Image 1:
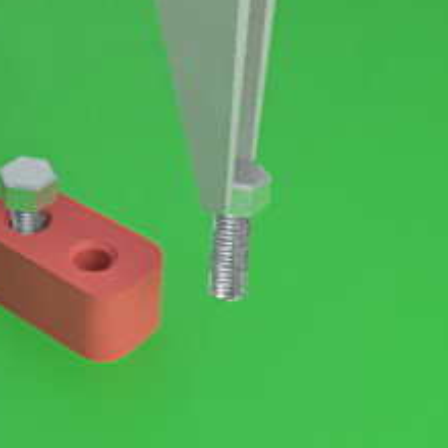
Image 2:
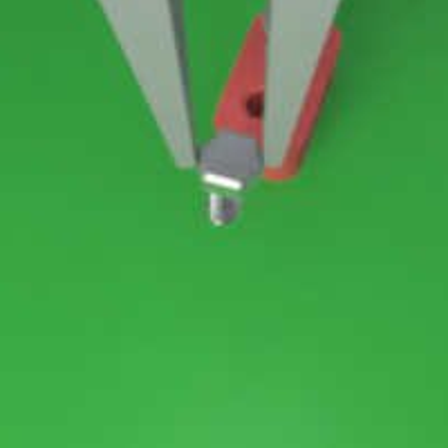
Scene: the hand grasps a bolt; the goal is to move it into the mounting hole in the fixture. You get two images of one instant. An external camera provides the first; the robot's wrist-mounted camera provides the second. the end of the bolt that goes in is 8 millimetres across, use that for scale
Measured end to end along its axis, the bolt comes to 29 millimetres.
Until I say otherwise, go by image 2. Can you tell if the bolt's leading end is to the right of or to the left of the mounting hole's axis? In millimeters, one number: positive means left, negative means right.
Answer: 10

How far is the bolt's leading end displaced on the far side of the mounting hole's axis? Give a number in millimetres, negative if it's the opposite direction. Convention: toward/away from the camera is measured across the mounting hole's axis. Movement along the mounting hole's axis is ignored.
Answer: -35

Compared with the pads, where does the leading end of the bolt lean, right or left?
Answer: left
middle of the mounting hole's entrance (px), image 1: (93, 255)
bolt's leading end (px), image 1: (226, 291)
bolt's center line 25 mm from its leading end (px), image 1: (235, 189)
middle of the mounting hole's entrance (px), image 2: (264, 102)
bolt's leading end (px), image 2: (223, 210)
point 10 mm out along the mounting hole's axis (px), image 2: (264, 83)
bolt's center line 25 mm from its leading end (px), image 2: (229, 165)
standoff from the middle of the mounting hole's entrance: 9 mm
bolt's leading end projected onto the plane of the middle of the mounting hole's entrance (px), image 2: (224, 222)
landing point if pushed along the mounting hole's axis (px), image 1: (224, 324)

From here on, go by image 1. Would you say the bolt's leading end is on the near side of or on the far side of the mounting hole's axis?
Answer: near side

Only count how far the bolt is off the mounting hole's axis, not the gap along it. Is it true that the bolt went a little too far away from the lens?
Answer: No
